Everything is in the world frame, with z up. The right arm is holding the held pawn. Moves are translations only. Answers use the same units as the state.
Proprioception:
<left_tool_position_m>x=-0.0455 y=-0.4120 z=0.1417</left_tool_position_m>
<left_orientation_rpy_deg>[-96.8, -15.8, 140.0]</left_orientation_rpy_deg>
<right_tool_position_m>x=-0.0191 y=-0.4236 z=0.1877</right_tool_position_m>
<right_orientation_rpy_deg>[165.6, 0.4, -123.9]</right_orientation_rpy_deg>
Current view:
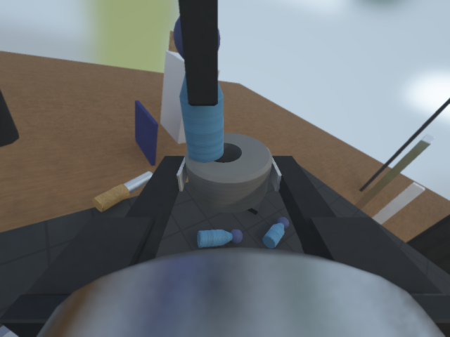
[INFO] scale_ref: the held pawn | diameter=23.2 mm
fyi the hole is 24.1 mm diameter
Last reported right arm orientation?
[165.6, 0.4, -123.9]
